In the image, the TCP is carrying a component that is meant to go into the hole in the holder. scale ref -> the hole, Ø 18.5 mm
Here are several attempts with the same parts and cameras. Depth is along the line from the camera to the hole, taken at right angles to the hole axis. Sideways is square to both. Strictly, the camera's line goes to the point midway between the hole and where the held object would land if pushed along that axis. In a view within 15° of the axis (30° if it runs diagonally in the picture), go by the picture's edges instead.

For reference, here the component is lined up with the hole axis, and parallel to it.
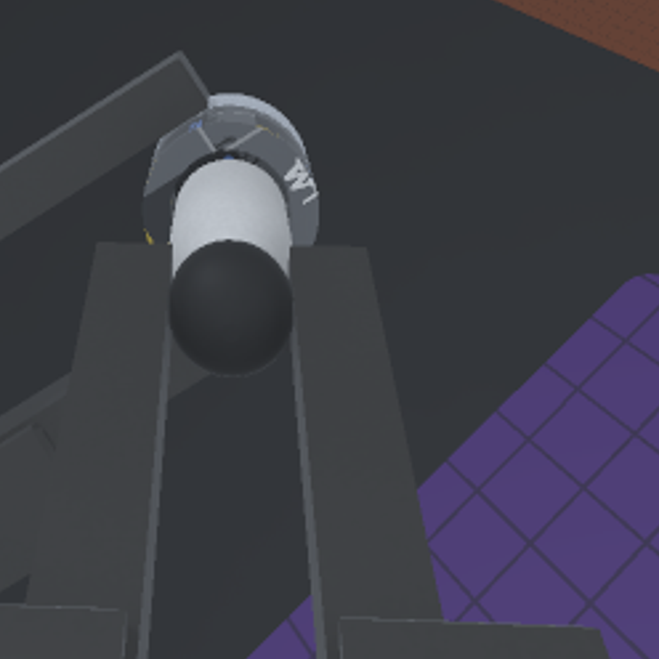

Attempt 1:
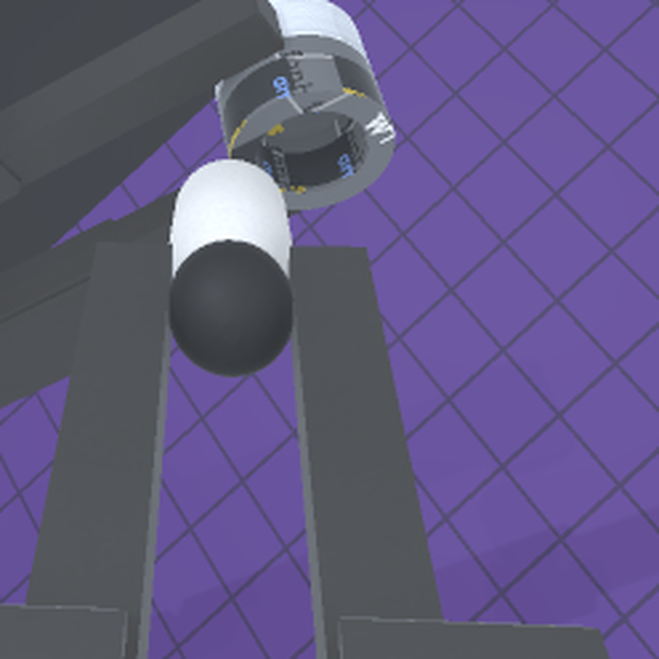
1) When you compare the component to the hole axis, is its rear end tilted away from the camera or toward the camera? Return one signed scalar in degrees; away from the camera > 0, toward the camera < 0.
-35

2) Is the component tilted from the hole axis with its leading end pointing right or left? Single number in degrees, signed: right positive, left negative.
1

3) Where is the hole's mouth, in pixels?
(312, 152)

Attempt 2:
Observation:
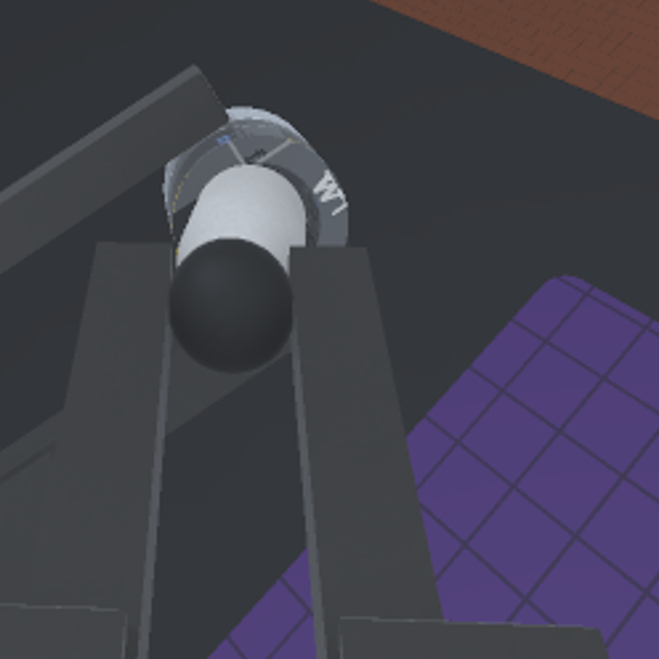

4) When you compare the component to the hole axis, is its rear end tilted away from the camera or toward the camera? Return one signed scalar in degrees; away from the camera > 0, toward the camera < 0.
-6

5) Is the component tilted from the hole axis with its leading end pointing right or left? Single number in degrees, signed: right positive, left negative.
10

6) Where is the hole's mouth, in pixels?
(260, 224)

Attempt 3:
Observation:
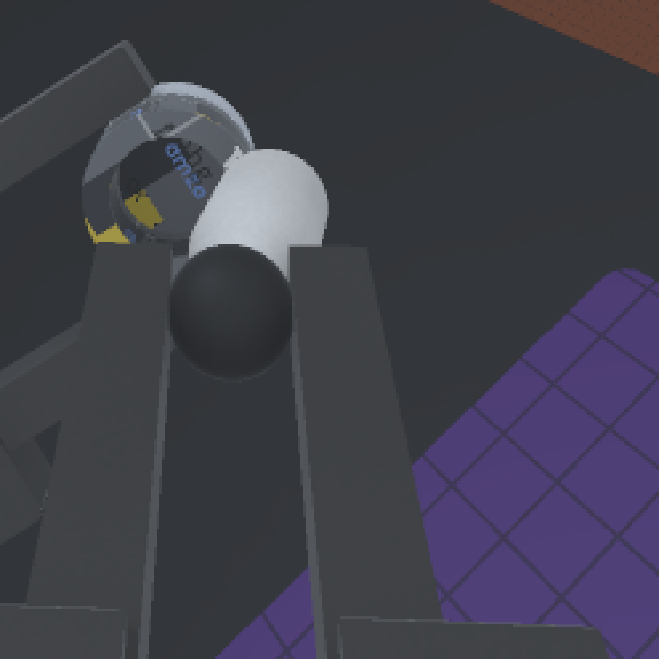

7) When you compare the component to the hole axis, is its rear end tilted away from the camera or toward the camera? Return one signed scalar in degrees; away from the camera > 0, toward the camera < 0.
4

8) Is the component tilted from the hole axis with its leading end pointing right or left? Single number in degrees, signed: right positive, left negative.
10

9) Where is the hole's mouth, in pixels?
(169, 197)

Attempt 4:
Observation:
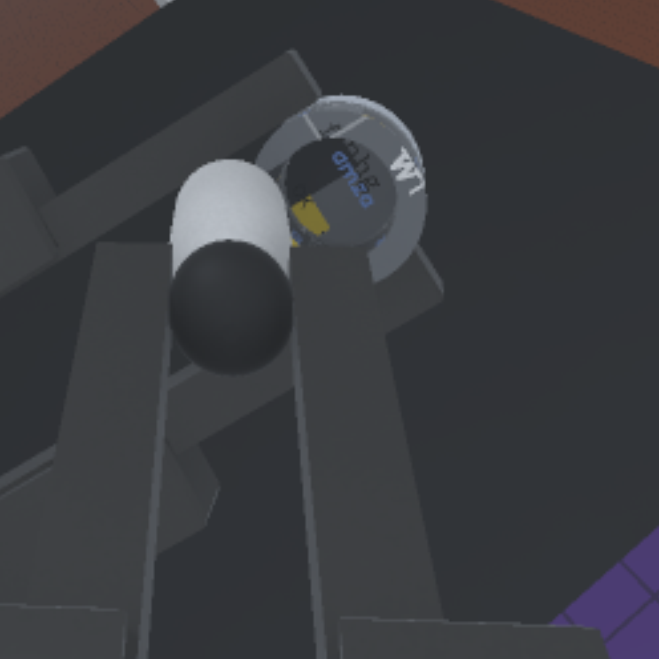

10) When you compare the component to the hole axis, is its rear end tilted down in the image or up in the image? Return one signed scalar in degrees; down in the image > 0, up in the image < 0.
5

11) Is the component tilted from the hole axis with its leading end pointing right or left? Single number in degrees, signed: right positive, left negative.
-9

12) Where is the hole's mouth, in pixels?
(336, 198)

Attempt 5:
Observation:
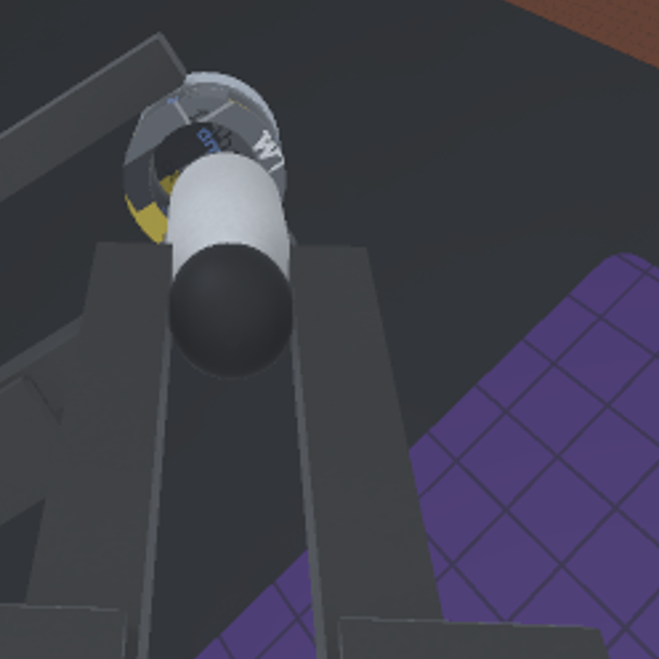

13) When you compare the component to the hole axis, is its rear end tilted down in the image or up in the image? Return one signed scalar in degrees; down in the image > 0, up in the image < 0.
2

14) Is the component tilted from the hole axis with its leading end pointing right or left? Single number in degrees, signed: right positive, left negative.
-1

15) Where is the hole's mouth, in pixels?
(204, 177)

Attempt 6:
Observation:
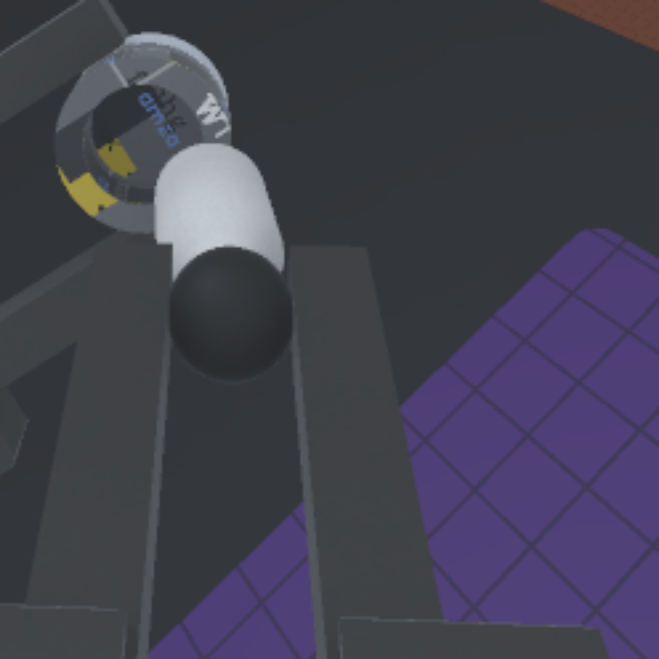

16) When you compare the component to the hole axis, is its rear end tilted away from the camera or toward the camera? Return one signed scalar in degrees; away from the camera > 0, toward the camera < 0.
4

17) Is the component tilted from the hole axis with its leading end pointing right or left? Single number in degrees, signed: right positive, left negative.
-4

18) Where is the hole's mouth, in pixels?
(142, 145)

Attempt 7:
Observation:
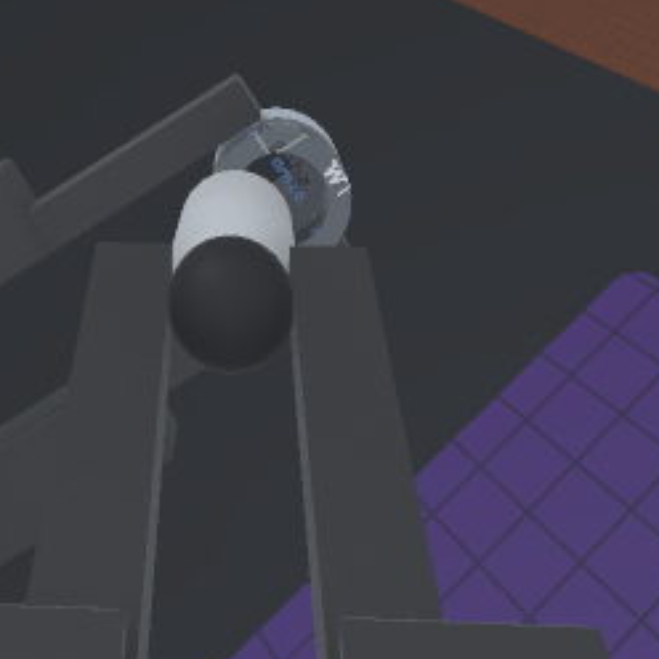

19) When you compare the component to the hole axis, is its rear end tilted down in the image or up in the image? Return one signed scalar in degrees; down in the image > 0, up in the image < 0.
-3

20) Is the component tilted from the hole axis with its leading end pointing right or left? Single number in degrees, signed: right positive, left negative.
1

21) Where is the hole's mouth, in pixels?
(281, 200)
